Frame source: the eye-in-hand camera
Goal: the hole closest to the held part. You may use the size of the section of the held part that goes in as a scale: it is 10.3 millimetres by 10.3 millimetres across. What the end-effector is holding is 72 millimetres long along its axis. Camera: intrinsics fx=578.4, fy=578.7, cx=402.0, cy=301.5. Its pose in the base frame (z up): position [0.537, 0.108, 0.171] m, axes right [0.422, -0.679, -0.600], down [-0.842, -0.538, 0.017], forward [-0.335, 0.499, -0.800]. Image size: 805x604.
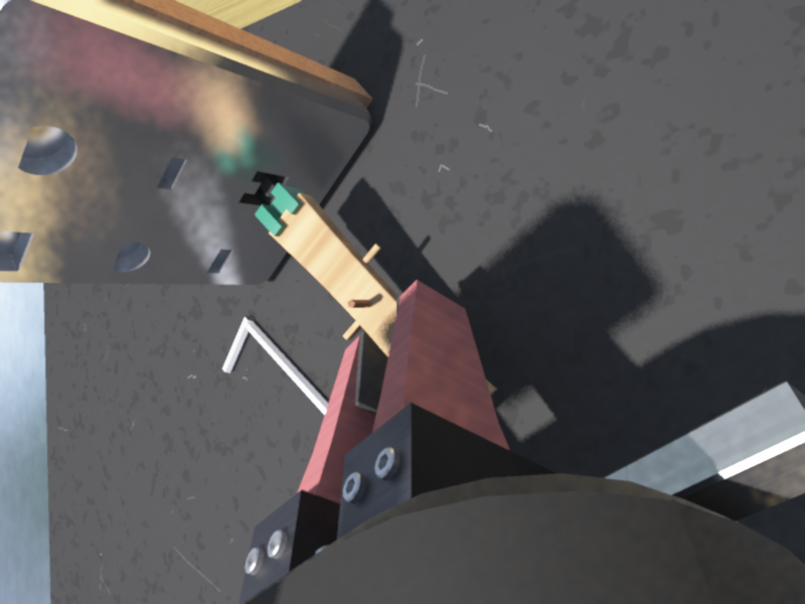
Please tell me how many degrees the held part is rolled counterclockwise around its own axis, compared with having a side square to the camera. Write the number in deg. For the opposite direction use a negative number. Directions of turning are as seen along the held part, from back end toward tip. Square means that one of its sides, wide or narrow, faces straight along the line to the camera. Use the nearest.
19

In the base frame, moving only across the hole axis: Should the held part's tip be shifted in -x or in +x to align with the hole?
-x

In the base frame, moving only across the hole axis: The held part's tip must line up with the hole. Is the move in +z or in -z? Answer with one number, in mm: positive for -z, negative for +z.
0.5

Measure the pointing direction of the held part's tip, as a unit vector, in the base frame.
[0.21, 0.96, 0.16]

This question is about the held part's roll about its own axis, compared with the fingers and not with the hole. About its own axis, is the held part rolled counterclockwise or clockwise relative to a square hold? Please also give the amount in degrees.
Clockwise, 15°

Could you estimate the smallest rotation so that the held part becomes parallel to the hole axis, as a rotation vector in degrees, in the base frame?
[-9, 2, -2]

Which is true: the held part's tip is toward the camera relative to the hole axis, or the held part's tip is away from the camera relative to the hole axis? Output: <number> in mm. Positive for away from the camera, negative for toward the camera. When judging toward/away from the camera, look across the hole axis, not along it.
-1.4

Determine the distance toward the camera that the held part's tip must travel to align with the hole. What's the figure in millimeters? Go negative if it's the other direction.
-1.4

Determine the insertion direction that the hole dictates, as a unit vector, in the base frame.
[0.25, 0.97, 0.00]

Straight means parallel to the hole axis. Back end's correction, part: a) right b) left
b

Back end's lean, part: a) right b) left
a

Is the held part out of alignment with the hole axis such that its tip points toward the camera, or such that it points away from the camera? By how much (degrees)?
Toward, 6°

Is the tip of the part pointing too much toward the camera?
Yes

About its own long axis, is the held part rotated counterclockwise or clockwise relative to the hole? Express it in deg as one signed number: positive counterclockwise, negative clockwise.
-10

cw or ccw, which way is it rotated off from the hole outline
cw

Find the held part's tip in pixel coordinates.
[278, 201]

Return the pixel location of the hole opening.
[264, 189]

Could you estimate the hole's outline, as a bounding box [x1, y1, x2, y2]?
[240, 171, 286, 207]

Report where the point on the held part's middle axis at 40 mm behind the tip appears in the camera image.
[380, 311]

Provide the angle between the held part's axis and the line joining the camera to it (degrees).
58°

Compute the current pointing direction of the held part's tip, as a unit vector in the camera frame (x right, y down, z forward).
[-0.66, -0.69, 0.28]

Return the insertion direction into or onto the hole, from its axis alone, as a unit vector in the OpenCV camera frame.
[-0.55, -0.73, 0.40]

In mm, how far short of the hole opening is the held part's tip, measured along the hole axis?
6.8 mm

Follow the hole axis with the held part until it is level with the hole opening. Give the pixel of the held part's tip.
[265, 184]
